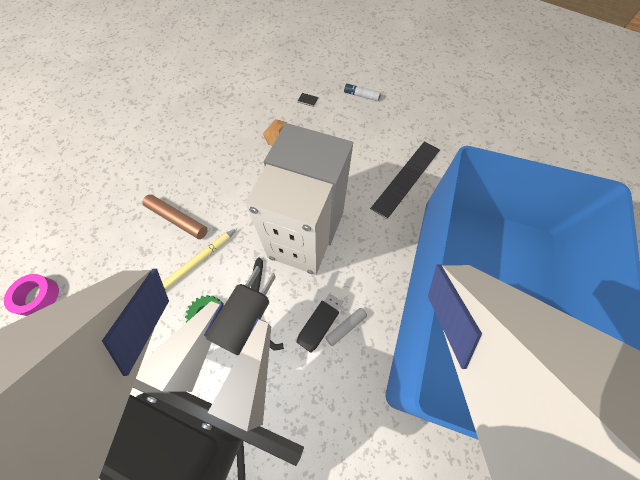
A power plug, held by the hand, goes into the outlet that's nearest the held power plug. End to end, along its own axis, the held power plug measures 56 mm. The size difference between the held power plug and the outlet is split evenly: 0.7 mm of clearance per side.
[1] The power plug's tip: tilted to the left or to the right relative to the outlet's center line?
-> right
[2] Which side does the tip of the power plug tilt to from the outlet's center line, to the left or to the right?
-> right
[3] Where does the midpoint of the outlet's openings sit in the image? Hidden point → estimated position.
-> (283, 234)
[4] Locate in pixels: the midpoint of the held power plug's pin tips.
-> (266, 271)
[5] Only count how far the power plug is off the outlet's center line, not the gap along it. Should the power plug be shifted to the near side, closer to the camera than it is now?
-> Yes
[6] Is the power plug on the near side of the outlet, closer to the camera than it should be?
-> No
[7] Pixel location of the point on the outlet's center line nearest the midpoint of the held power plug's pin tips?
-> (267, 269)
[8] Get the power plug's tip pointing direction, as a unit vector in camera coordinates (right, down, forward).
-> [0.42, -0.80, 0.43]
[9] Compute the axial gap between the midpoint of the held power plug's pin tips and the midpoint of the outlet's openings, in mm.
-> 29
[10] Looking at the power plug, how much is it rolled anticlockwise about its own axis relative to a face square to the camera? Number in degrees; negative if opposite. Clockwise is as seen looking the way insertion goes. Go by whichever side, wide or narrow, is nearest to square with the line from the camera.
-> 20.8
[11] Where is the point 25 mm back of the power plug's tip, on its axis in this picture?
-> (248, 302)
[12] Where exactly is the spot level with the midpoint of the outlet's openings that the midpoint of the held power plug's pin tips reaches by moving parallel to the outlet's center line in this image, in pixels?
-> (282, 236)
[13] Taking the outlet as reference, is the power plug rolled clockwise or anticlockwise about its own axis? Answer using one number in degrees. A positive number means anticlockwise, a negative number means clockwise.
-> 2.9
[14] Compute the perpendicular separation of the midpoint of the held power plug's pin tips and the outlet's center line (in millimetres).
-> 4
